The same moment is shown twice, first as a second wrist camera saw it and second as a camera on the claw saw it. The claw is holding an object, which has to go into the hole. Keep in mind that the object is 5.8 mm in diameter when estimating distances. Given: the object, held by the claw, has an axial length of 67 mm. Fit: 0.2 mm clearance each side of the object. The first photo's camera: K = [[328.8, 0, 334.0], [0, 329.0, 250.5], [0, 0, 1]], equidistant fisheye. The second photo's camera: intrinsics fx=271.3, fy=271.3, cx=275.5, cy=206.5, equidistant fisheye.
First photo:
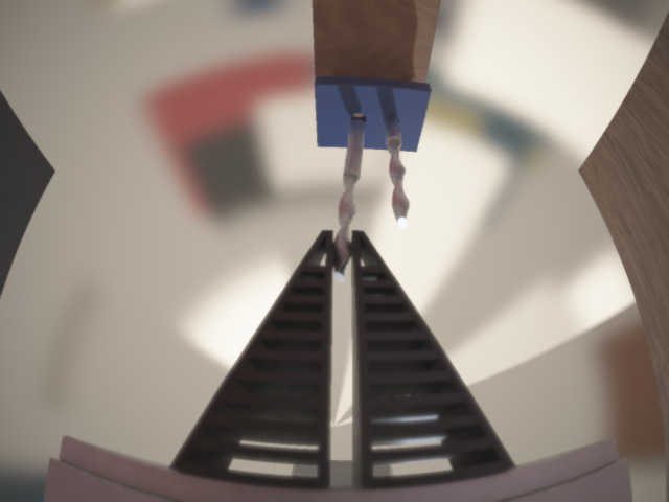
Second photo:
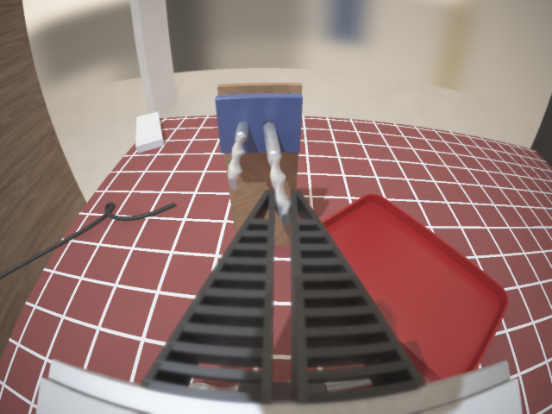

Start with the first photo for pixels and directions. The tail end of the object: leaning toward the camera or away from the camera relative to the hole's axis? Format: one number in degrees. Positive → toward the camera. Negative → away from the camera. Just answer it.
1

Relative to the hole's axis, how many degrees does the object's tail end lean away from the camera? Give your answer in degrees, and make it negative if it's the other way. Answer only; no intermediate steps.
-1

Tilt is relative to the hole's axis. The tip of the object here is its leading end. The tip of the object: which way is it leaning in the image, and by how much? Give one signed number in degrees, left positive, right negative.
-4°

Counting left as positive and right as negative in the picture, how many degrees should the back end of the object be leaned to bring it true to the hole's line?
-4°
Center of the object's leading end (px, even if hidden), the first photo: (357, 124)
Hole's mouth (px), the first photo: (358, 119)
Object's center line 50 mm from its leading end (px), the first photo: (345, 226)
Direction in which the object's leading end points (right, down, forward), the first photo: [0.12, -0.85, 0.52]
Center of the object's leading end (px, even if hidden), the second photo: (269, 126)
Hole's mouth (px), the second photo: (268, 126)
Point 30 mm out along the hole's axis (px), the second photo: (268, 155)
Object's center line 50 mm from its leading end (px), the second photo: (280, 187)
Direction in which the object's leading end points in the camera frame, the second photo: [-0.10, -0.67, 0.73]
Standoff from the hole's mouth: 2.4 mm
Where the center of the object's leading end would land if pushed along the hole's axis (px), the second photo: (269, 124)
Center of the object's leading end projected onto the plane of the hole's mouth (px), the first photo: (357, 120)
